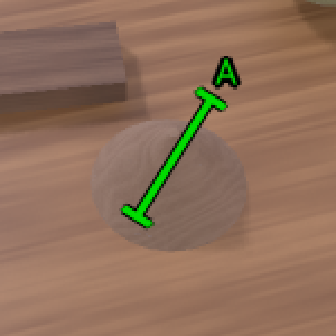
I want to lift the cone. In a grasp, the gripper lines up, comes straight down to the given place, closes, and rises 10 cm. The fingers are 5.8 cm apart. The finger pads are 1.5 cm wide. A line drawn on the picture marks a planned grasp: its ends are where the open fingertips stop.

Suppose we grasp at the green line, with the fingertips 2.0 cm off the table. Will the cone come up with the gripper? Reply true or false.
false
